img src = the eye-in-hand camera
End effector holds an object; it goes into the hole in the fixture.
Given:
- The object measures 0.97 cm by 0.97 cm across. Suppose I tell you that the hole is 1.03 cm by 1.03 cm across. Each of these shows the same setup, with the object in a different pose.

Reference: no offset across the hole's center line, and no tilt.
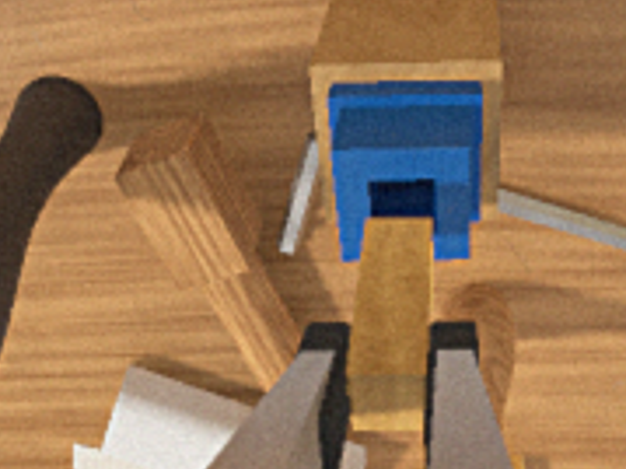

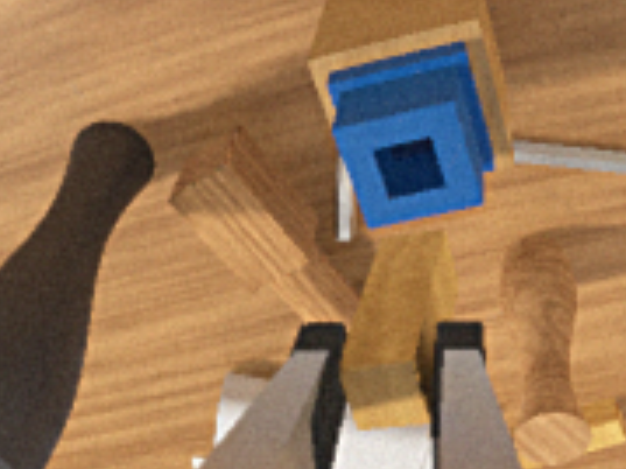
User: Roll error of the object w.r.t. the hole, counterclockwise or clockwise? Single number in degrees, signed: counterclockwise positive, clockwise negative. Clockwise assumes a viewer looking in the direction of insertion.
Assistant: -1.6
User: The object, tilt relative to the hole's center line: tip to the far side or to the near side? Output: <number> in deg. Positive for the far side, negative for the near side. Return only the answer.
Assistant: 6.4
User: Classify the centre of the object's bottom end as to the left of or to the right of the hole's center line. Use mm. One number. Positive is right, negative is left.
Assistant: 2.6
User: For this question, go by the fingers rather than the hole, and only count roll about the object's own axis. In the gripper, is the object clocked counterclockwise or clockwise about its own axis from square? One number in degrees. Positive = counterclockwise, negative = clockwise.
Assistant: 11.5
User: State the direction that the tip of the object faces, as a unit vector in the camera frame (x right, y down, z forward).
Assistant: [0.06, -0.60, 0.80]

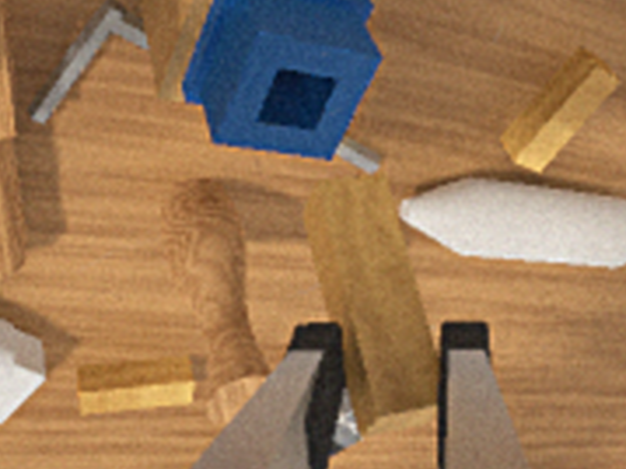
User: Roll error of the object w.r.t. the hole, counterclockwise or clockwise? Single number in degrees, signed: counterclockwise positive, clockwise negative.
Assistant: 14.8
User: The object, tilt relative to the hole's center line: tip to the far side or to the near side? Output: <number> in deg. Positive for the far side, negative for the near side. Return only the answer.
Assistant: -19.7
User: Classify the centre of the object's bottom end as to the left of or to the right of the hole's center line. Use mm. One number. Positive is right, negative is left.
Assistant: 1.1
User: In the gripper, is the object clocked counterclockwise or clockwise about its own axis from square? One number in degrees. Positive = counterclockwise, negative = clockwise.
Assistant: -20.8
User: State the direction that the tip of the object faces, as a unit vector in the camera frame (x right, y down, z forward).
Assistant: [-0.29, -0.93, 0.22]

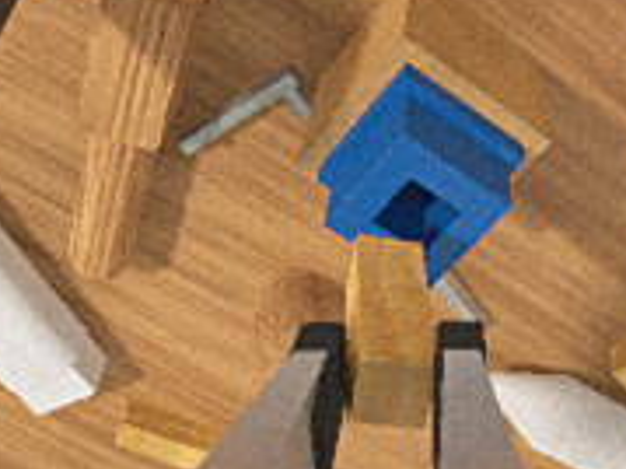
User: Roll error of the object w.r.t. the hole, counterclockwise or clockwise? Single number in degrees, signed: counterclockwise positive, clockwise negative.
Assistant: 25.7
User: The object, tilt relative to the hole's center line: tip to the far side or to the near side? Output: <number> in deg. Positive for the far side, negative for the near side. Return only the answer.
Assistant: 9.5
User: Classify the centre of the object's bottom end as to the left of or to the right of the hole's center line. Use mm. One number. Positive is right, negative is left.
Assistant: -4.6
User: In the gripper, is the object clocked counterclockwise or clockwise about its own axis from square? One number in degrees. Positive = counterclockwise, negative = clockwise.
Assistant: -13.3
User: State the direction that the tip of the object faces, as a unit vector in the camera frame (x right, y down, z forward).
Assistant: [-0.14, -0.56, 0.81]

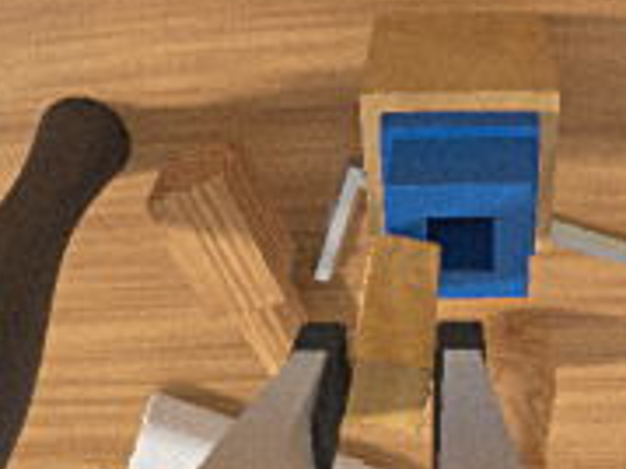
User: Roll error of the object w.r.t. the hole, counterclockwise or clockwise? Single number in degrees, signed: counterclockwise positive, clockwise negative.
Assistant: -14.1
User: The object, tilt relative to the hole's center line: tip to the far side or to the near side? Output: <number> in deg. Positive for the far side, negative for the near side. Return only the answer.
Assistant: 8.5
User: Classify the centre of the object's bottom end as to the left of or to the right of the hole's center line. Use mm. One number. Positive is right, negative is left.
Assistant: -9.0
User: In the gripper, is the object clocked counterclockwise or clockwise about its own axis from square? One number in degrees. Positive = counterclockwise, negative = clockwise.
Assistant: -14.1
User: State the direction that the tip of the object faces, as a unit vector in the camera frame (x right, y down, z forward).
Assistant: [-0.05, -0.57, 0.82]

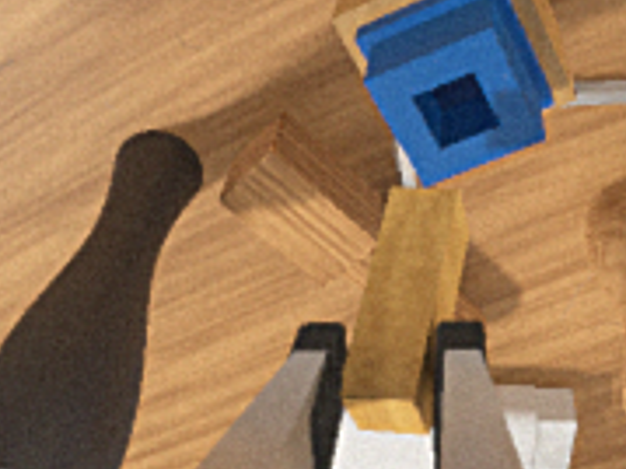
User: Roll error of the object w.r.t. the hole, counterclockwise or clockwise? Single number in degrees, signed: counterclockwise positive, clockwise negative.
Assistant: -17.1
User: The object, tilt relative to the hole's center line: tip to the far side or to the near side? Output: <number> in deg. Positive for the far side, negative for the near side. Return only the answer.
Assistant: -18.7
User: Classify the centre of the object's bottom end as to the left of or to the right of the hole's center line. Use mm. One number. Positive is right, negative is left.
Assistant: -3.4
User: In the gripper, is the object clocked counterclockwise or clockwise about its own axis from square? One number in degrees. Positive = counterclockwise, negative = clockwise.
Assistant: 8.9
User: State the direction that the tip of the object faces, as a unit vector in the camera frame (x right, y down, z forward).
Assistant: [0.14, -0.87, 0.47]

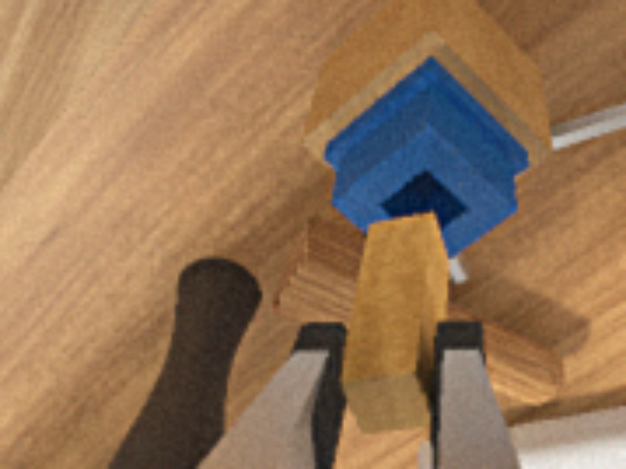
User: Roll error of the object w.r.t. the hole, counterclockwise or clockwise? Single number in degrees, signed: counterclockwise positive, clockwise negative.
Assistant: -28.3
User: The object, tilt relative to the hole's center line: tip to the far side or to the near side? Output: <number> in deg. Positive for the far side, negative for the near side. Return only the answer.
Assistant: -0.9
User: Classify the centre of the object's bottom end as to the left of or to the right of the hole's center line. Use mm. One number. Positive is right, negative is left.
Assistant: -1.8
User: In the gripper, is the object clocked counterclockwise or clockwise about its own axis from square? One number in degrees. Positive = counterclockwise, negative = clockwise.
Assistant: 13.0
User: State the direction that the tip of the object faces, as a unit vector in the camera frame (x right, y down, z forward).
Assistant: [0.01, -0.70, 0.72]

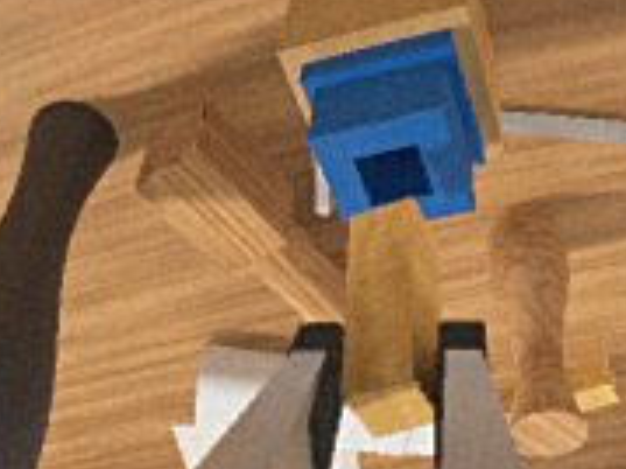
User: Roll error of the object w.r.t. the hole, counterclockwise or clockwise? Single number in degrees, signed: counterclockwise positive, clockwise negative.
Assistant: 7.0
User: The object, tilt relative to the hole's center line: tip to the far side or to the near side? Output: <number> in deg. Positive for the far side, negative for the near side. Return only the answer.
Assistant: 0.0
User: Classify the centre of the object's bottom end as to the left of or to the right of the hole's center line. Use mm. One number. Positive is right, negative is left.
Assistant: 0.3
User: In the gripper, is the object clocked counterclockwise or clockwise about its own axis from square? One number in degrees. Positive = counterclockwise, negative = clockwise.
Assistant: 20.3
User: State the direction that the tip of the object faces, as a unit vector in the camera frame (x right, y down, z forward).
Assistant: [-0.07, -0.78, 0.63]
